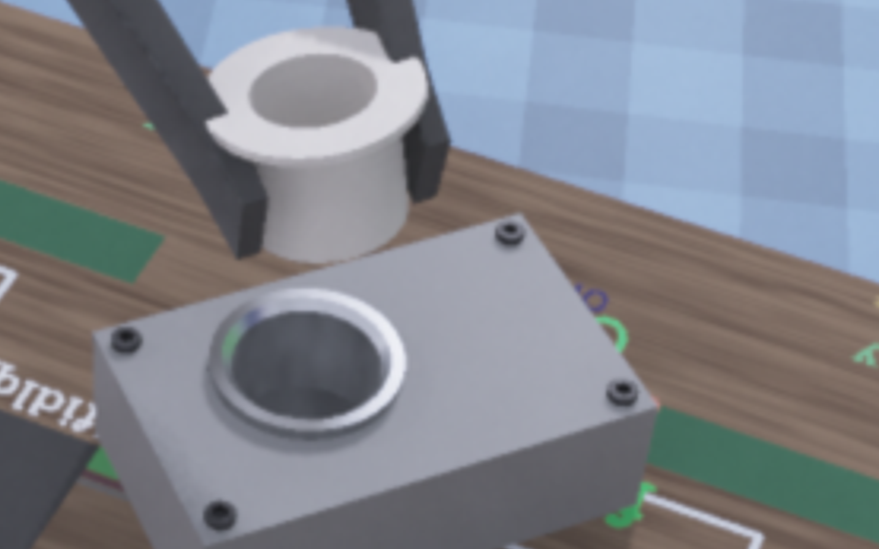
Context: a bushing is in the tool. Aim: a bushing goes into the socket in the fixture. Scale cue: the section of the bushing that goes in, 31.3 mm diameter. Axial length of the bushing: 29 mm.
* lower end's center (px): (327, 212)
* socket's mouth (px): (306, 357)
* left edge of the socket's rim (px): (231, 352)
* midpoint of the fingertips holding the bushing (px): (342, 201)
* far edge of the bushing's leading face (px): (331, 163)
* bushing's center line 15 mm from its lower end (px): (319, 149)
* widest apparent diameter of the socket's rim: 151 px
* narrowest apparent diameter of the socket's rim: 108 px
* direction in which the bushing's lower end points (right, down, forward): [0.10, 0.76, 0.64]
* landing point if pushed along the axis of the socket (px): (316, 377)
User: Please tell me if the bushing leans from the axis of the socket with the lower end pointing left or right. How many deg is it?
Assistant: 8° right
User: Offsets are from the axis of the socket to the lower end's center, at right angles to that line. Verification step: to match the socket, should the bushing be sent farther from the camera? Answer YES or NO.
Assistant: YES
